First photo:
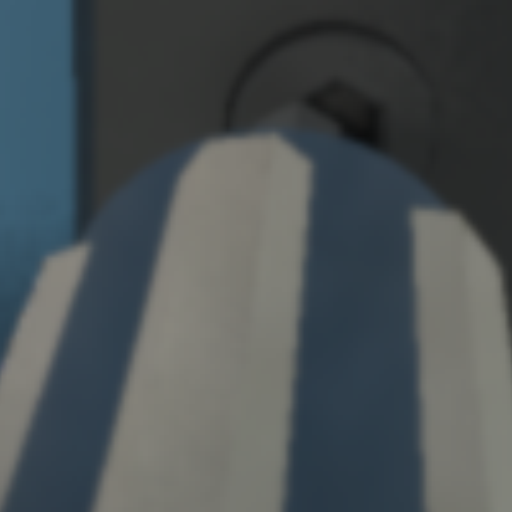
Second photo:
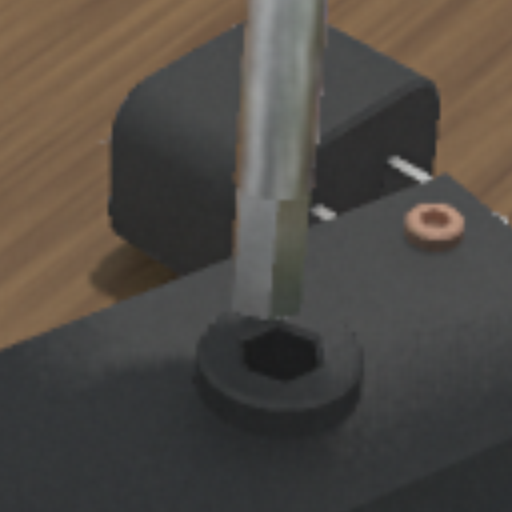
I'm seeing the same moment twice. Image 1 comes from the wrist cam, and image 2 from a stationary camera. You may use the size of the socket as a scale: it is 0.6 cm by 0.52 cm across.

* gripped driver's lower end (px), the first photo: (296, 148)
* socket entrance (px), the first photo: (334, 137)
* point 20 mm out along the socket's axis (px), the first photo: (380, 254)
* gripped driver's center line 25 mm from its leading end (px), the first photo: (286, 247)
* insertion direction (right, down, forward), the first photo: [-0.12, -0.39, 0.91]
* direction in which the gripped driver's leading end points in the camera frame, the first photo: [0.01, -0.28, 0.96]
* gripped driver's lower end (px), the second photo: (264, 305)
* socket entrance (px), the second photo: (280, 350)
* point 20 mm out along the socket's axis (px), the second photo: (296, 124)
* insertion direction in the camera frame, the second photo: [0.02, 0.79, 0.61]
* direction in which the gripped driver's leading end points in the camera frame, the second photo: [-0.01, 0.88, 0.47]
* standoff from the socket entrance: 2 mm
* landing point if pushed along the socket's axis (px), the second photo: (263, 330)
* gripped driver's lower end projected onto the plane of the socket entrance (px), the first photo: (292, 135)

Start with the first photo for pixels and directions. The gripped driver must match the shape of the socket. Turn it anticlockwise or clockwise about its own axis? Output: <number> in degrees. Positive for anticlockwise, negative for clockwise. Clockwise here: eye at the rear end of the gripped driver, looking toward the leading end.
0

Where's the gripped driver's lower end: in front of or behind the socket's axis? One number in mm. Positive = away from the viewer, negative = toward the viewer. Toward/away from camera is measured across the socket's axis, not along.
-1

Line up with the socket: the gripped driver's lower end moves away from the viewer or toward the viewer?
away

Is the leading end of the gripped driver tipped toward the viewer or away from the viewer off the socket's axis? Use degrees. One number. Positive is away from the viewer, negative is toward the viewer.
8

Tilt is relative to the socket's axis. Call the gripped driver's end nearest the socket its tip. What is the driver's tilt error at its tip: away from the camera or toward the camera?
The tip is off by 8° away from the camera.

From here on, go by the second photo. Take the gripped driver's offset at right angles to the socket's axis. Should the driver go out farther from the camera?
No

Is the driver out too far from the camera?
Yes

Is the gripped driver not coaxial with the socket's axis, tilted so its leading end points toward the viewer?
yes

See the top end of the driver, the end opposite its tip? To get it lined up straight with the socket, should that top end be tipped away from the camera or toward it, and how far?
Toward the camera, 10 degrees.
